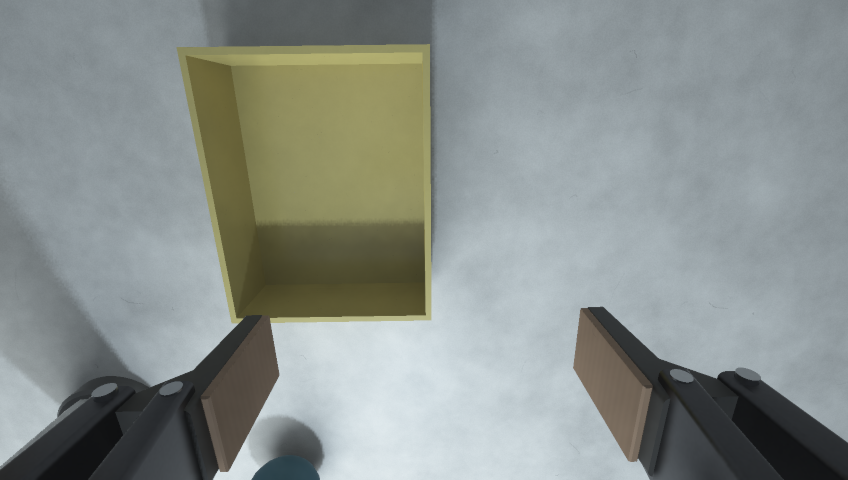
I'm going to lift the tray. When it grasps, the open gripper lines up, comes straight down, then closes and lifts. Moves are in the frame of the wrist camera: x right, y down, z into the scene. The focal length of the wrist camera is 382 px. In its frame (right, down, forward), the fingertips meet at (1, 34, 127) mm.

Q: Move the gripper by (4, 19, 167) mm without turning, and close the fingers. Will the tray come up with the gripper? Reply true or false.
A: false

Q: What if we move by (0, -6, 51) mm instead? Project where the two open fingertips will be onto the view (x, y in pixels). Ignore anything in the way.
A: (317, 303) and (531, 297)

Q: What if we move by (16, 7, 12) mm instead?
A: (331, 355) and (605, 348)

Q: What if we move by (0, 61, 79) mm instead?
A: (332, 418) and (517, 414)

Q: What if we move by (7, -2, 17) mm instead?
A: (311, 327) and (577, 320)
